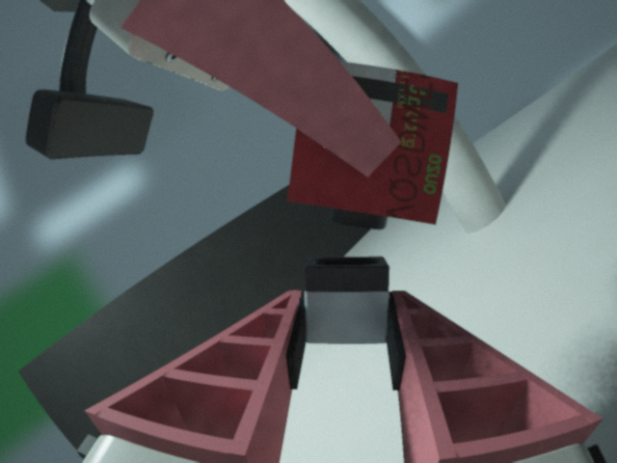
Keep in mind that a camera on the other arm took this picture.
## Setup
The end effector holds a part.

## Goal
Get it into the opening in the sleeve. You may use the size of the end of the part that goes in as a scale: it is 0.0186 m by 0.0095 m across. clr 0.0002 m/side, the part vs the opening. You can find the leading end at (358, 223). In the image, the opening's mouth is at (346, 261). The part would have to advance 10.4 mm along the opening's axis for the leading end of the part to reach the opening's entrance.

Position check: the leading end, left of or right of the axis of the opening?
right
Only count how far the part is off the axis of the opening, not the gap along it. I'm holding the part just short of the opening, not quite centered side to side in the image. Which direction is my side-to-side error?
Rightward.
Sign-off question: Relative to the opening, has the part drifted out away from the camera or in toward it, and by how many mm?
Out away from the camera, 9.3 mm
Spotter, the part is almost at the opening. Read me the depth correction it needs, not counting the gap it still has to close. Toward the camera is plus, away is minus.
+9.3 mm
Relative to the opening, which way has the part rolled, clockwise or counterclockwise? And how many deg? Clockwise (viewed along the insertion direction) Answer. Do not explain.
clockwise, 0.4°
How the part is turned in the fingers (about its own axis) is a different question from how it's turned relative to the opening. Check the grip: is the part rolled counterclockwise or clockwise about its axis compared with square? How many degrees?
0.0°
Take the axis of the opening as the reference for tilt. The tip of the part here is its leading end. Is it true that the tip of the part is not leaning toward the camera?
Yes
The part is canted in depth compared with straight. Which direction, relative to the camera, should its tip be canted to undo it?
Toward the camera
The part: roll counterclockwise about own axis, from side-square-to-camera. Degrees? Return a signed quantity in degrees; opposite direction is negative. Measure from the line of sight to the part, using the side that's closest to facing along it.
+3.3
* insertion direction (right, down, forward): [0.02, 0.99, 0.11]
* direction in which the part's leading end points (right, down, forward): [-0.13, 0.95, 0.27]
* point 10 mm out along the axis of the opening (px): (346, 228)
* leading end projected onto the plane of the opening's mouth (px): (358, 255)
